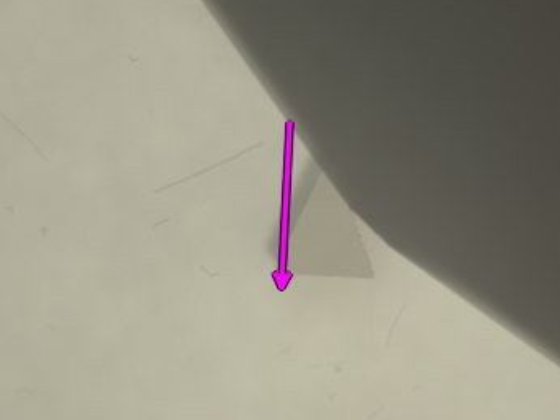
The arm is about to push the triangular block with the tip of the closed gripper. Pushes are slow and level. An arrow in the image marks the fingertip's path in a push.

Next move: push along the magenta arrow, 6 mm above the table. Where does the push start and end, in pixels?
From (289, 123) to (281, 287)

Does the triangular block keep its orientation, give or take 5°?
No.
